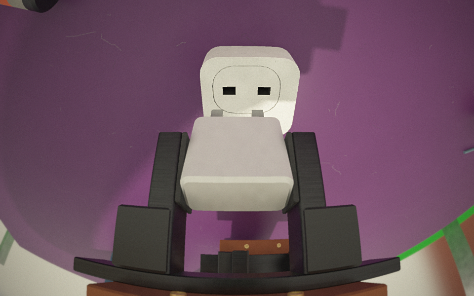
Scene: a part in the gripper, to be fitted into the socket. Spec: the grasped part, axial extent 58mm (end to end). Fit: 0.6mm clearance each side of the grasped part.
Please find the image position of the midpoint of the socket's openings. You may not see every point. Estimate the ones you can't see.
(246, 90)
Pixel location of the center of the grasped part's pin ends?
(237, 112)
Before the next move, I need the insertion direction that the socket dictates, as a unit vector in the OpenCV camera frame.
[0.00, -0.67, 0.75]
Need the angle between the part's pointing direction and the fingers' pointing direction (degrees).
21°
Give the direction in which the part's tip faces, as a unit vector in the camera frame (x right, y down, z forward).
[0.00, -0.67, 0.75]
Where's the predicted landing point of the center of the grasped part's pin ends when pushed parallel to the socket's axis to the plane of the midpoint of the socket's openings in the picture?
(237, 94)
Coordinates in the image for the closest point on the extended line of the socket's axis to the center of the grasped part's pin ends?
(248, 108)
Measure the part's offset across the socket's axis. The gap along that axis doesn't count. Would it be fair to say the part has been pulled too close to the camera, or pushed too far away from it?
pushed
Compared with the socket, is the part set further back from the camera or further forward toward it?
Further back
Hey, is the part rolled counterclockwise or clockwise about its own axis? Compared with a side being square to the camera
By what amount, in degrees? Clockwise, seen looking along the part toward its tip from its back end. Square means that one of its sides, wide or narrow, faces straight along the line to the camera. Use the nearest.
0°
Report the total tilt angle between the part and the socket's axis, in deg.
0°
